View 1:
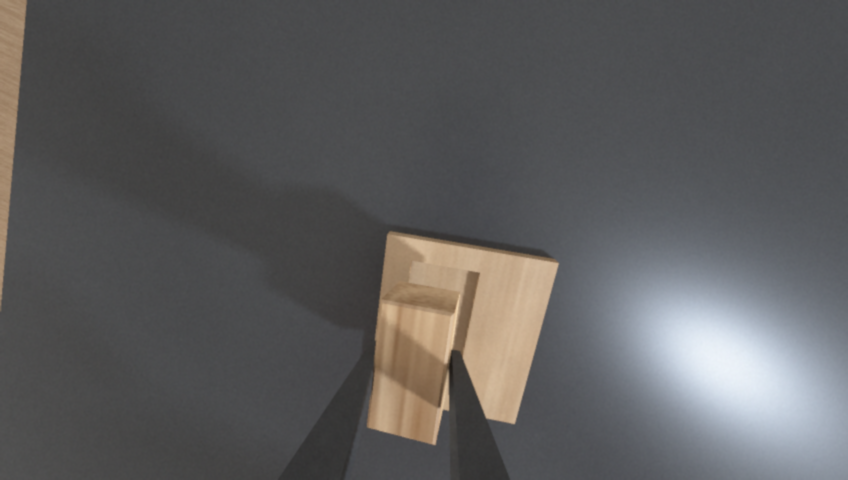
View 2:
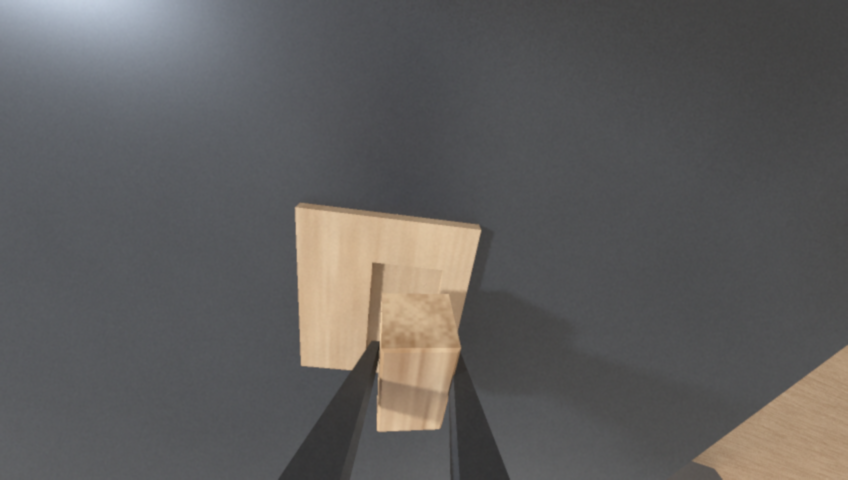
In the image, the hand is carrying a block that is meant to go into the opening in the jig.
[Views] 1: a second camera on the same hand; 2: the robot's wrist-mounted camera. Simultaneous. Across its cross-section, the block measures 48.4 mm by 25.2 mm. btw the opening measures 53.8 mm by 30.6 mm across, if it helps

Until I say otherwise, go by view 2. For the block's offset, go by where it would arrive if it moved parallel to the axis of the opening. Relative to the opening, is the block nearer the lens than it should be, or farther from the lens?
Nearer
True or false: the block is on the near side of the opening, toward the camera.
True
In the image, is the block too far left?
No
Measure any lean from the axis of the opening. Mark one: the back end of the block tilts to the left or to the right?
right
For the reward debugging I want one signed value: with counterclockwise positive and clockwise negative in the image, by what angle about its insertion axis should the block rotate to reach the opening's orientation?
-2°
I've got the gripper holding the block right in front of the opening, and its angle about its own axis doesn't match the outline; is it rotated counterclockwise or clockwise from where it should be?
It's rotated 2° counterclockwise from where it should be.
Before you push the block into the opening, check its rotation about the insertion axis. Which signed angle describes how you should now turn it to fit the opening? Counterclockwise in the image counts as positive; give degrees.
-2°
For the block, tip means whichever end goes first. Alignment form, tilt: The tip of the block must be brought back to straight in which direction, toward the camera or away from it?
The tip must be brought back 7° away from the camera.
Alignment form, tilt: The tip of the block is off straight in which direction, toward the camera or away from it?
The tip is off straight by 7° toward the camera.
